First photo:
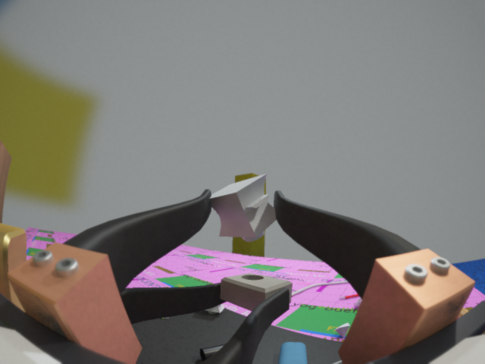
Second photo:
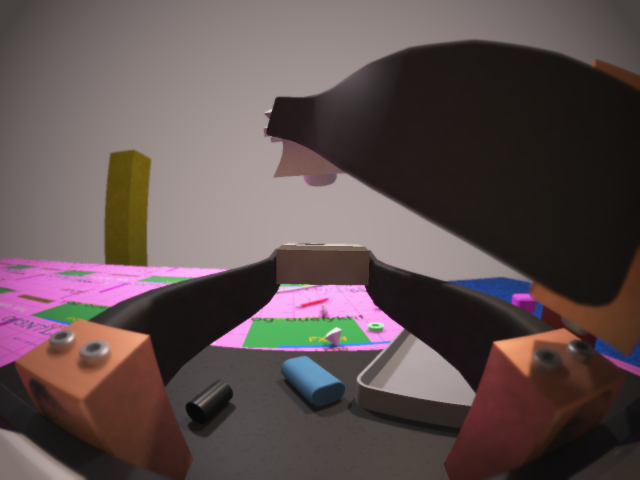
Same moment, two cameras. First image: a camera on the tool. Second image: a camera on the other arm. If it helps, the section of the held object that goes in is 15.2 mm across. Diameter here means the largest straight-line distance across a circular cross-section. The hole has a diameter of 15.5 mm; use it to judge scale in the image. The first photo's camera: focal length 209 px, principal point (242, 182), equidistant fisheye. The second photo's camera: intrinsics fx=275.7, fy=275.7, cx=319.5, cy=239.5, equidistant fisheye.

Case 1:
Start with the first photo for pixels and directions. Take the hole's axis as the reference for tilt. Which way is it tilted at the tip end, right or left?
right
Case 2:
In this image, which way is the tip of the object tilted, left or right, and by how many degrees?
Right, 25 degrees
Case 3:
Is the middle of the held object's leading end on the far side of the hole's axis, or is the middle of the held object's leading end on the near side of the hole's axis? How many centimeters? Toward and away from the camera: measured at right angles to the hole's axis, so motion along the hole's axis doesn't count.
near side, 0.6 cm
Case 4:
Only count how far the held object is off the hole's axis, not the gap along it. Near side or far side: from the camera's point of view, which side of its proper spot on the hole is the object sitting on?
Near side
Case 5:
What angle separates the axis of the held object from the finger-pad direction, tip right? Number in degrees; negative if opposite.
25
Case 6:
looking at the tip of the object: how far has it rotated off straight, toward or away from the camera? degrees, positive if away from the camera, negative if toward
+22°
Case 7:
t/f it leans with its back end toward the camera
true
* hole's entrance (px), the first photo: (252, 277)
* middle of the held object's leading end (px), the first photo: (254, 236)
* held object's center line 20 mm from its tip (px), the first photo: (242, 208)
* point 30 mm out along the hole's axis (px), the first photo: (254, 234)
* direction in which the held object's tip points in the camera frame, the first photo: [0.40, 0.91, 0.12]
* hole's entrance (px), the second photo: (310, 244)
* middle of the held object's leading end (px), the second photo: (320, 180)
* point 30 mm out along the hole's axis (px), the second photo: (311, 180)
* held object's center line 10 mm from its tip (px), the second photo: (318, 160)
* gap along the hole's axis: 2.9 cm
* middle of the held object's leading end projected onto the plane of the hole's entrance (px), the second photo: (319, 244)
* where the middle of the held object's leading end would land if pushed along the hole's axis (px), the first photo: (252, 279)
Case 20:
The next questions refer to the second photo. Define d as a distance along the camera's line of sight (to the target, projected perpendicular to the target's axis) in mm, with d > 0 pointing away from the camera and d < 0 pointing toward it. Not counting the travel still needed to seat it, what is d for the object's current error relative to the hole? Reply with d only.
-4
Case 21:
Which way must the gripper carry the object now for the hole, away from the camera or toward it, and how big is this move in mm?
Away from the camera, 4 mm.
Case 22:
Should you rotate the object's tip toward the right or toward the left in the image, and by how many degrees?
Toward the left, 6°
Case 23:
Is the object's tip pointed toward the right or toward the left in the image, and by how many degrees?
Toward the right, 6°
